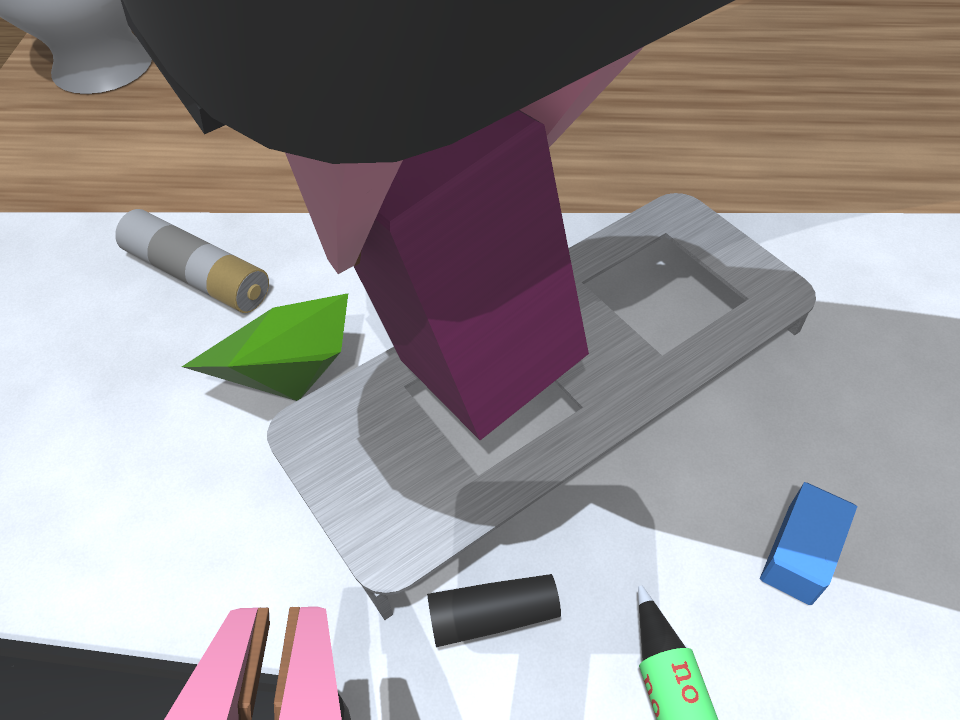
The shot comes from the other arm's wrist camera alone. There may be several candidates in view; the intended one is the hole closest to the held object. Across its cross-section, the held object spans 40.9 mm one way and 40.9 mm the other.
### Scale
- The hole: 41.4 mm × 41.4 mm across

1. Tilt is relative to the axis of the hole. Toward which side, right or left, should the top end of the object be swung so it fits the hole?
right
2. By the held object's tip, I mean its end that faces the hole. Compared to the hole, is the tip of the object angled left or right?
Right.
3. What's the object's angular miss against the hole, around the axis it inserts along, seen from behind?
2 degrees counterclockwise
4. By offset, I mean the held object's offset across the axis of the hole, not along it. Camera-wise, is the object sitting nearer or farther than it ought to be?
nearer
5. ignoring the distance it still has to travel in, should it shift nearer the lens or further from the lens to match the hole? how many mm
further from the lens, 1.5 mm
